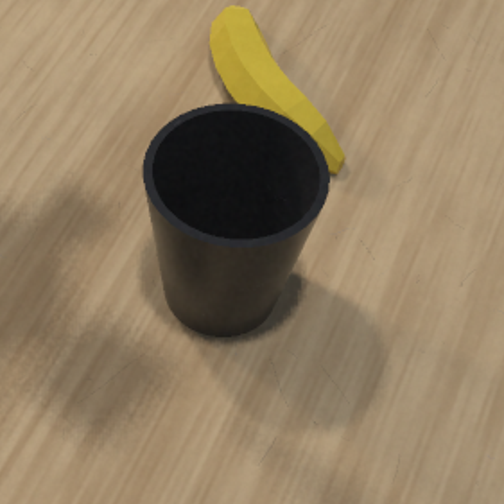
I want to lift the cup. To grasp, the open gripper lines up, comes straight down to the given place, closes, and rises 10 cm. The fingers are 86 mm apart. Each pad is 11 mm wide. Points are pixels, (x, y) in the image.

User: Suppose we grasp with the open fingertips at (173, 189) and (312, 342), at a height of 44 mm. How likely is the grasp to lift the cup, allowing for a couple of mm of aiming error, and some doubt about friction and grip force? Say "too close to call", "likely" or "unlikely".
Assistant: unlikely
